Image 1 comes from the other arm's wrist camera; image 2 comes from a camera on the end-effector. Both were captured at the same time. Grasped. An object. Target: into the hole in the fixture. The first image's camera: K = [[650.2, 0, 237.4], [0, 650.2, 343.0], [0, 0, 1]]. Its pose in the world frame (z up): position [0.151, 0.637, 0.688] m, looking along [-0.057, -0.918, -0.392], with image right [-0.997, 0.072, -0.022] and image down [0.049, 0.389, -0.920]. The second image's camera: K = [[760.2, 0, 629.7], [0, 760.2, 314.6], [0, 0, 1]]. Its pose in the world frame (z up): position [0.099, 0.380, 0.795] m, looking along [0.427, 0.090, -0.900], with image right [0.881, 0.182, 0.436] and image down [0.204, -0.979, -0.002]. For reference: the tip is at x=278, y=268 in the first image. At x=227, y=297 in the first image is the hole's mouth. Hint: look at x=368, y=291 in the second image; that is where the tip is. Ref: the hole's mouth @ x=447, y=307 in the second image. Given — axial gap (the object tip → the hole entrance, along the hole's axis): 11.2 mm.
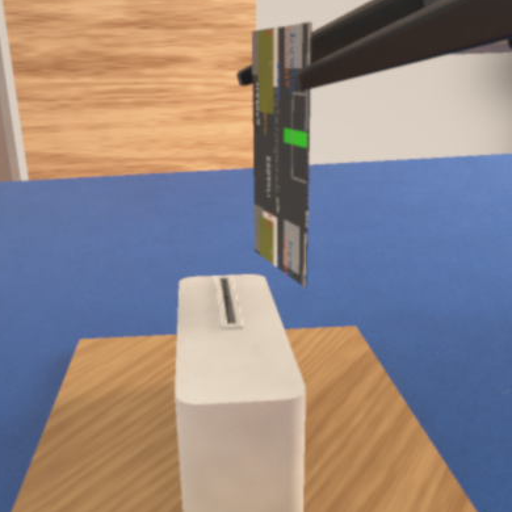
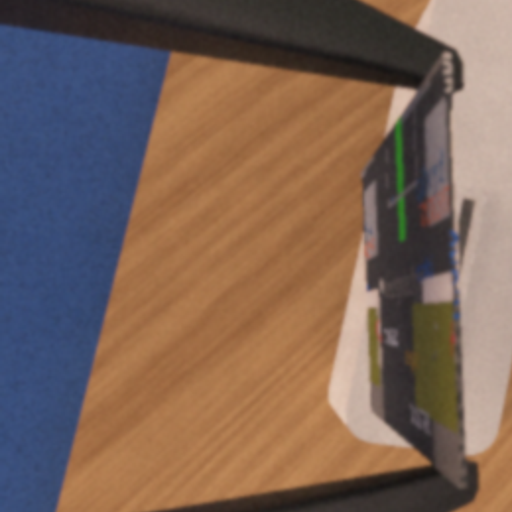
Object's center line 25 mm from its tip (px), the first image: x=278, y=204
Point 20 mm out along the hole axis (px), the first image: x=226, y=248
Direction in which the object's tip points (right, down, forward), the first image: [0.02, 0.92, 0.39]
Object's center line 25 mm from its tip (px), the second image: x=384, y=287
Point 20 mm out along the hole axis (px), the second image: x=466, y=306
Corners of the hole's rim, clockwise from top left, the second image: x=464, y=197, x=476, y=200, x=430, y=419, x=417, y=417
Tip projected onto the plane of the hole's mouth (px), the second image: x=362, y=293
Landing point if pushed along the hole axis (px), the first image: x=278, y=294

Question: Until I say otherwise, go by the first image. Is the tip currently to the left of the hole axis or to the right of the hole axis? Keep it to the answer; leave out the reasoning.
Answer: Right

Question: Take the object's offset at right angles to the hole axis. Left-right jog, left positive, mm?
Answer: 20 mm

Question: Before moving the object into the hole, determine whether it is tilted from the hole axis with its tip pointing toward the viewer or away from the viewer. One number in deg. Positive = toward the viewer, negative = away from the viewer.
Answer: 0

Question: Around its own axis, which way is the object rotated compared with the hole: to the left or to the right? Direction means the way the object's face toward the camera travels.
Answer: Right

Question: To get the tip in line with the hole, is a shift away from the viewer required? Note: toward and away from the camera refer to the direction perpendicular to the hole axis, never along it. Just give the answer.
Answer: No

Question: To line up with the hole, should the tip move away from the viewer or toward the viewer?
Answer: Toward

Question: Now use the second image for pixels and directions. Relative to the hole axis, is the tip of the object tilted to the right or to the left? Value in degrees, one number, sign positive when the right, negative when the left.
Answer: 0
